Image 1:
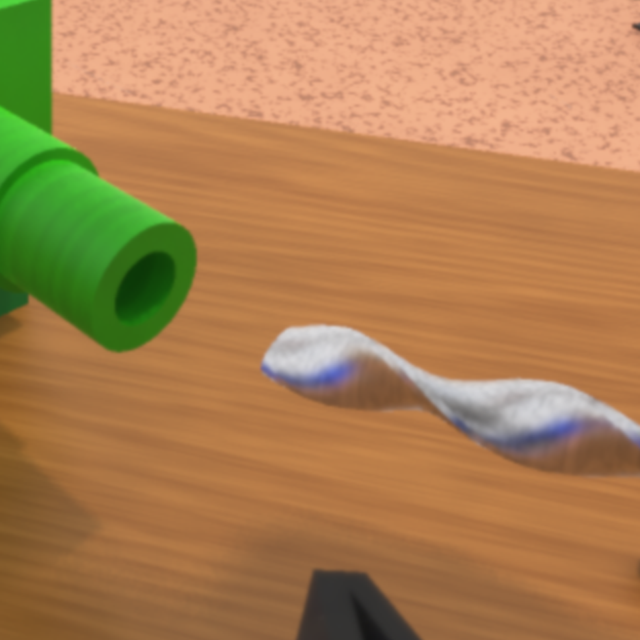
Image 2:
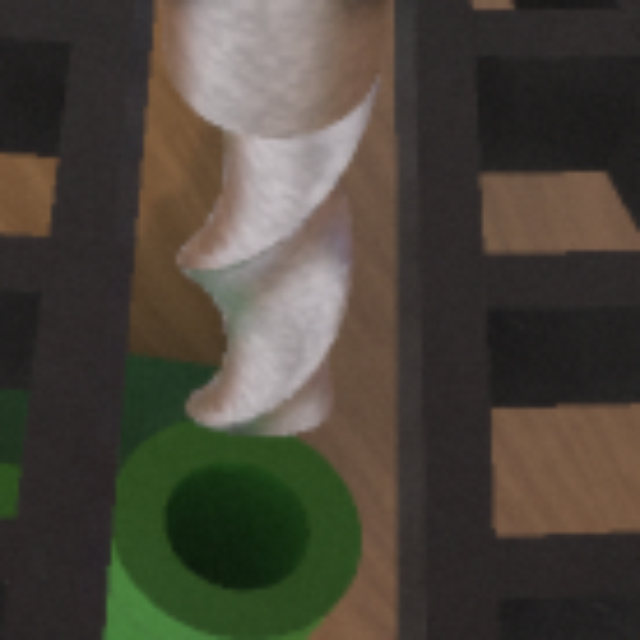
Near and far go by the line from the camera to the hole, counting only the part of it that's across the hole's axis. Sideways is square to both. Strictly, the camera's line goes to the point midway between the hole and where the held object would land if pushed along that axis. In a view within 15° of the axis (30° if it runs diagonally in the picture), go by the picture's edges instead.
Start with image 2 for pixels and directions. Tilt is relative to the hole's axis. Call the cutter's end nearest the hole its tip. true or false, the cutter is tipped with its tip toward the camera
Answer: false
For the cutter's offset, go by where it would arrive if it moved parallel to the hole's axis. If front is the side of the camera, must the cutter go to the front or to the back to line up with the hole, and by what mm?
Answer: To the back, 2 mm.
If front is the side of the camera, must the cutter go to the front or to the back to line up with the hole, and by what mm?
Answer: To the back, 2 mm.
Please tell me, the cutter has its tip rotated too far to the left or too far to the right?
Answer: Too far to the right.
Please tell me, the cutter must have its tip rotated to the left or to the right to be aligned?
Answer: To the left.
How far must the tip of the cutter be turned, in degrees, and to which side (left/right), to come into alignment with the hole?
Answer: 9 degrees, left
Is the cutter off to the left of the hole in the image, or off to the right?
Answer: It's off to the left.
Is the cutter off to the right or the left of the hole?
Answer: It's off to the left.
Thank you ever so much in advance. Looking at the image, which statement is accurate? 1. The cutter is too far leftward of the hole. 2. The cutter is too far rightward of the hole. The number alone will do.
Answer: 1
